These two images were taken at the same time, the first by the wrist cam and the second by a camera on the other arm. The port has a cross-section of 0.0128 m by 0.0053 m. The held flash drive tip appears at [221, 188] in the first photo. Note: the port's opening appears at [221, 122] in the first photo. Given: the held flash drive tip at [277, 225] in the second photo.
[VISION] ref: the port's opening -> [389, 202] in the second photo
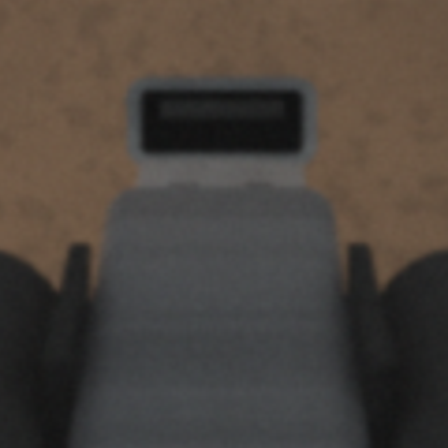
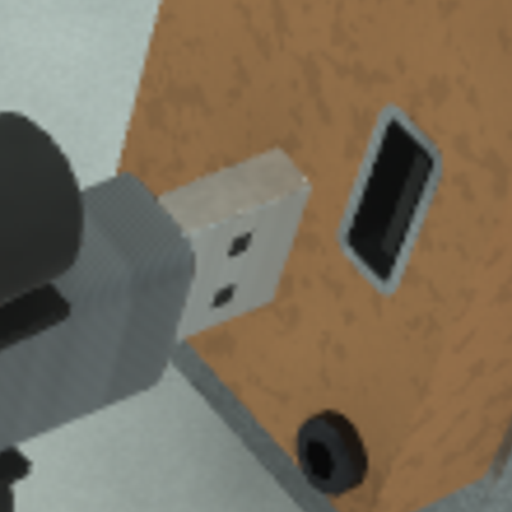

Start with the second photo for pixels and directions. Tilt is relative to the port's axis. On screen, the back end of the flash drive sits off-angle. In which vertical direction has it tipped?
Up
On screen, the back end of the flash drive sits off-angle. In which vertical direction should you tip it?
Down
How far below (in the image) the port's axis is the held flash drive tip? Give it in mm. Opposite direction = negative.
-2.0
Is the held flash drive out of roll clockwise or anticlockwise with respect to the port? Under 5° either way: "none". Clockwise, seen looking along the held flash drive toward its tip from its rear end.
none
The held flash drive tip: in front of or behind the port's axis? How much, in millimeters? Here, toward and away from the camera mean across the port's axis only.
1.3 mm behind
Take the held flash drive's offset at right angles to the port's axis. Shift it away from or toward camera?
Toward
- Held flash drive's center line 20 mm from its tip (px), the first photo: [220, 305]
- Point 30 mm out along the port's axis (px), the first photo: [222, 265]
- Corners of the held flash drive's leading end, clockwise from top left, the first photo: [139, 160], [303, 160], [302, 217], [140, 217]
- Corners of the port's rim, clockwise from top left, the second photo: [391, 114], [435, 159], [386, 286], [345, 241]
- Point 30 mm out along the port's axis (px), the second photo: [66, 351]
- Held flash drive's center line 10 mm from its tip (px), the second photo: [166, 270]
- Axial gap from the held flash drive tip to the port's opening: 8.9 mm
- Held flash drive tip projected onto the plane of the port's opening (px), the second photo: [370, 182]
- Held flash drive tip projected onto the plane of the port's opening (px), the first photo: [221, 151]
